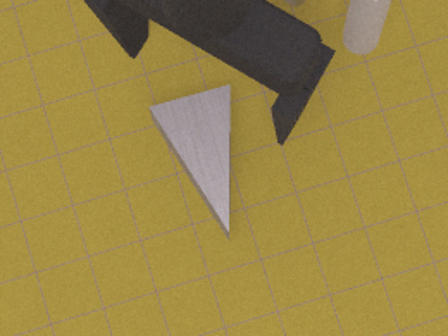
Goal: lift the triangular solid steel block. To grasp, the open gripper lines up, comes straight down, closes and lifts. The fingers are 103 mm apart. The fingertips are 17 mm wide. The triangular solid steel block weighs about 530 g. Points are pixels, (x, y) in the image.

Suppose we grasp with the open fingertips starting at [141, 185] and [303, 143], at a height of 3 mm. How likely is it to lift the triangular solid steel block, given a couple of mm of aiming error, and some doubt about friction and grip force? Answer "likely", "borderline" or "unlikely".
likely
